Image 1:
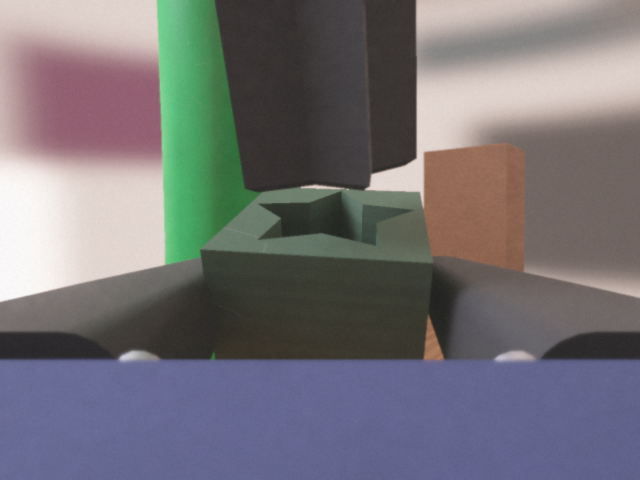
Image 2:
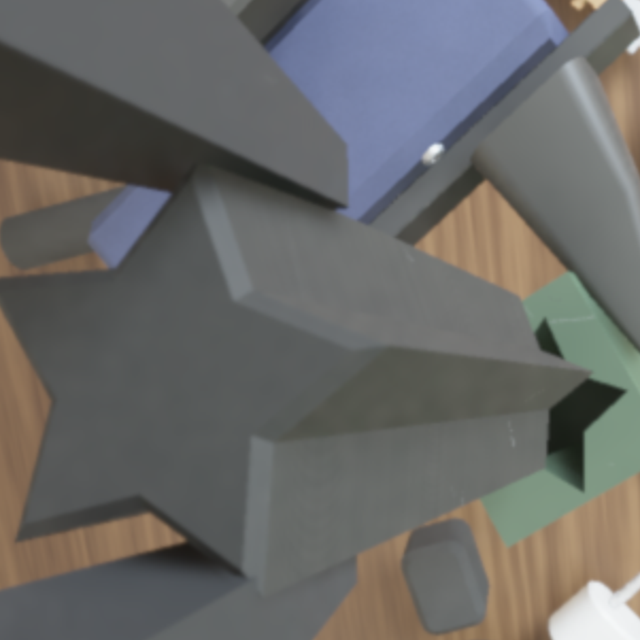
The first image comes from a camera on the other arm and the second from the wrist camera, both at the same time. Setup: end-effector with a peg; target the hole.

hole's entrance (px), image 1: (330, 215)
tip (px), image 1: (326, 173)
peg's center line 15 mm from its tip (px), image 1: (319, 90)
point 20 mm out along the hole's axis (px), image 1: (329, 119)
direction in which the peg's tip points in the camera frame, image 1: [0.08, 0.93, 0.36]
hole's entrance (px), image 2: (537, 410)
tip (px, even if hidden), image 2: (506, 385)
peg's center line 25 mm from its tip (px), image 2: (476, 385)
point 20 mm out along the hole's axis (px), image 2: (511, 417)
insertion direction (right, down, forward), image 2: [0.25, -0.01, 0.97]
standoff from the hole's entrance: 11 mm
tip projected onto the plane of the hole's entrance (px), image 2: (519, 384)
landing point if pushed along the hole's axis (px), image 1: (326, 225)
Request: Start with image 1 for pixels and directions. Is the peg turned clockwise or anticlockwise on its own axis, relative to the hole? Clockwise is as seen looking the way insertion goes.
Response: clockwise
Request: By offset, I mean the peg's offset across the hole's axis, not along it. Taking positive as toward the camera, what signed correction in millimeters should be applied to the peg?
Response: -6 mm
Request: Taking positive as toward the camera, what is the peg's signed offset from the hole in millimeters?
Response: +6 mm
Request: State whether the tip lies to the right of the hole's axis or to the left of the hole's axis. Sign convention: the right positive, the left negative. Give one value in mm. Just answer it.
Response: -1
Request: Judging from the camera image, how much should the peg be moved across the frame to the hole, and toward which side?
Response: 1 mm toward the right
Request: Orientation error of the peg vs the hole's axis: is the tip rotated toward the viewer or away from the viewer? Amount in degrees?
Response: 1° toward
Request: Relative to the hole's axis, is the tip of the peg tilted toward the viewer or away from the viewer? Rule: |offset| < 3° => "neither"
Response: neither
